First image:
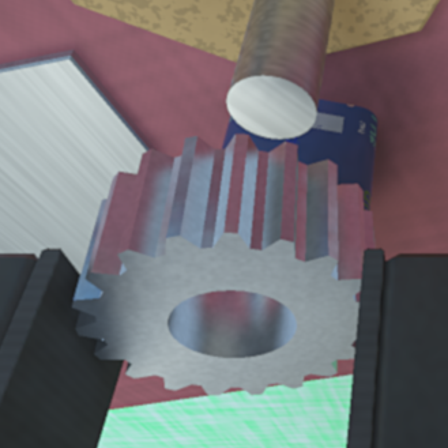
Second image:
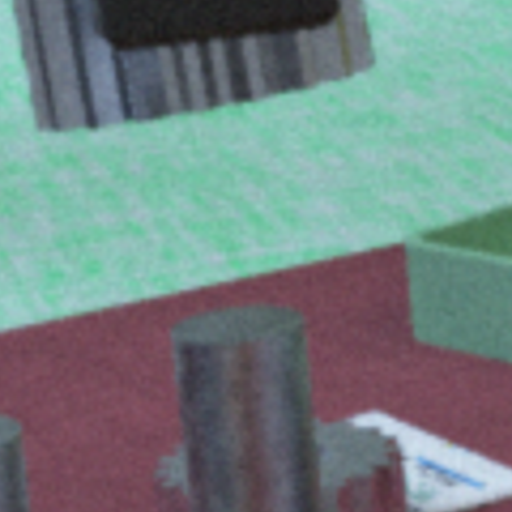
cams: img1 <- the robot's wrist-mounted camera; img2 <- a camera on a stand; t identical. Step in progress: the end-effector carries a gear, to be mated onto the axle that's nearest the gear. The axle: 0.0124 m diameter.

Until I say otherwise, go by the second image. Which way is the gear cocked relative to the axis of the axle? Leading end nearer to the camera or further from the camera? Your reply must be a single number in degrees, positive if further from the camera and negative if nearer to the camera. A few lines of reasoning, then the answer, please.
If it were straight, the gear would be seen about 79° from end-on
It's seen about 85° from end-on
Its rear end leans 85 - 79 = 6° further from the camera, so its leading end points nearer to the camera
Answer: -6
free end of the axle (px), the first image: [272, 108]
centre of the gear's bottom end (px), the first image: [243, 230]
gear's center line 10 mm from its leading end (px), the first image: [236, 298]
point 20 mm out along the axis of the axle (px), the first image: [247, 223]
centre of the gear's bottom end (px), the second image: [205, 96]
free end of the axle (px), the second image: [237, 324]
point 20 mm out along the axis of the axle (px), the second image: [216, 113]
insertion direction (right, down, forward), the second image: [0.09, 0.99, 0.14]
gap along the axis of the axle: 21.7 mm
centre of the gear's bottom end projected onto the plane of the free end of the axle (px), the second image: [228, 325]
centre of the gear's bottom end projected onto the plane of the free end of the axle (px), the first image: [270, 104]

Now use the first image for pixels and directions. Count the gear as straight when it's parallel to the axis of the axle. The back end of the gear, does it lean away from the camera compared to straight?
No

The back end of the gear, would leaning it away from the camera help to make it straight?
Yes

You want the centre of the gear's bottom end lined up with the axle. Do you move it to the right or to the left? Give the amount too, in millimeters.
right, 0.3 mm
